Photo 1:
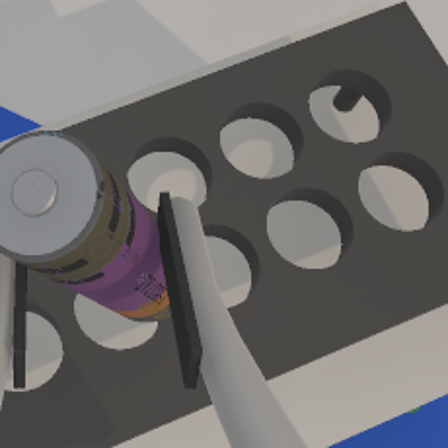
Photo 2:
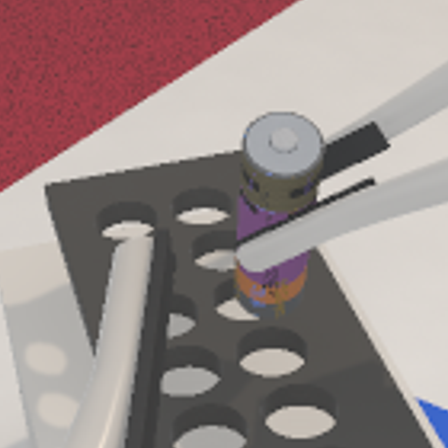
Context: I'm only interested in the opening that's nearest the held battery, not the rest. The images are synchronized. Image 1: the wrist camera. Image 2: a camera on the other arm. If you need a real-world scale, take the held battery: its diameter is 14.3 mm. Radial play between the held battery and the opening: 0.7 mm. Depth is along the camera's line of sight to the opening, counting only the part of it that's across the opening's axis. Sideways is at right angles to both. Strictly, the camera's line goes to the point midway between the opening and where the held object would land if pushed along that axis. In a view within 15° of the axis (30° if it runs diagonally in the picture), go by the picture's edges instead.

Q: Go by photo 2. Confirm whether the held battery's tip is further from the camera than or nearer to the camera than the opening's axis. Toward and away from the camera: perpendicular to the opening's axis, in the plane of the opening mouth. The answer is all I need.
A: Further

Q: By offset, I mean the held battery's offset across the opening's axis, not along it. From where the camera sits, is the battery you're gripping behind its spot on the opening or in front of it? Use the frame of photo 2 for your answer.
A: Behind

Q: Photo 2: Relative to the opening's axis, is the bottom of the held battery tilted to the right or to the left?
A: Left

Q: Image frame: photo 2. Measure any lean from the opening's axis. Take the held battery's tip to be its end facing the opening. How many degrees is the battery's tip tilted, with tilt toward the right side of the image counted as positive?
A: -3°

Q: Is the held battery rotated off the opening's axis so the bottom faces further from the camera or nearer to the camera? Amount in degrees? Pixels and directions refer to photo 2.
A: Further, 21°

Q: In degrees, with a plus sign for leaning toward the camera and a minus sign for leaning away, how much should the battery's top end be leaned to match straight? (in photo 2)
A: -21°
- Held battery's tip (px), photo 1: [147, 278]
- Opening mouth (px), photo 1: [118, 305]
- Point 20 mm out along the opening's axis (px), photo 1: [131, 272]
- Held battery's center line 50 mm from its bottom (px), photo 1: [36, 194]
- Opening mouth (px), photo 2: [271, 350]
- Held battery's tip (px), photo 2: [268, 289]
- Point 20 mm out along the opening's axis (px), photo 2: [270, 277]
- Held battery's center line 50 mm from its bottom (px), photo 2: [283, 143]
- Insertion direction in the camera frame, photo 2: [0.00, 0.76, 0.64]
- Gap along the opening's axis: 1.4 cm
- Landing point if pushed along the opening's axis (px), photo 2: [269, 340]
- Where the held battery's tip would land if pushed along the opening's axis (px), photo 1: [137, 301]

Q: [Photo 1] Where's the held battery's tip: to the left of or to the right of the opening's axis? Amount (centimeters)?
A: Right, 0.3 cm

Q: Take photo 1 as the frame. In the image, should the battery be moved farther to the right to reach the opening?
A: No

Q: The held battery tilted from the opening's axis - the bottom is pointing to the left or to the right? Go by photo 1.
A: Right

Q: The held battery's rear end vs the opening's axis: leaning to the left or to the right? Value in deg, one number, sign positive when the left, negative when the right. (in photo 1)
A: 17
